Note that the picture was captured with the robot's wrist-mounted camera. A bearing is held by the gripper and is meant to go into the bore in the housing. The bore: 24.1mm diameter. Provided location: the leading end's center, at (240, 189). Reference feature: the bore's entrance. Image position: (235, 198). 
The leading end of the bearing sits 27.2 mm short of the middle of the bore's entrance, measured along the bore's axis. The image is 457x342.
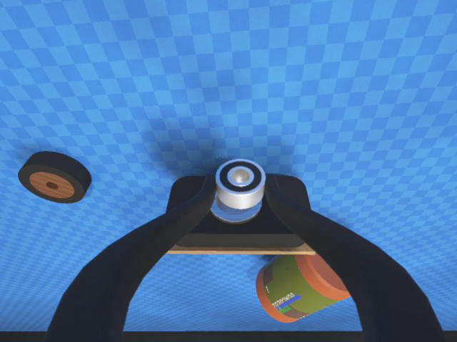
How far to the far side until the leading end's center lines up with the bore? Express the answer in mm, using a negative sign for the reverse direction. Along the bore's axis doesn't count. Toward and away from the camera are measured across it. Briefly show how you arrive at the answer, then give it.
Leading end at (240, 189), bore at (235, 198)
Gap along the axis ≈ 27.2 mm
Pushed straight in, it lands at (240, 219)
Its miss has a component of 20.7 px to the near side
Scale that way ≈ 1.37 px/mm
Offset = 20.7 / 1.37 = 15.1 mm
Answer: 15.1
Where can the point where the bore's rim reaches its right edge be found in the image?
(254, 198)
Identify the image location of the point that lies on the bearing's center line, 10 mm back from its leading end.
(240, 176)
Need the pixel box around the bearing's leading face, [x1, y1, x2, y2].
[216, 172, 263, 208]
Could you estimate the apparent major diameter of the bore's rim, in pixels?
39 px
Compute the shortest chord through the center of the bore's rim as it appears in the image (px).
31 px
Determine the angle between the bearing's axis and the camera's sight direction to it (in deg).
39°
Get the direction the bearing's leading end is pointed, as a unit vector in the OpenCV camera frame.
[0.01, 0.69, 0.73]
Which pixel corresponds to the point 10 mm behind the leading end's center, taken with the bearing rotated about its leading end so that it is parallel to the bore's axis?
(240, 176)
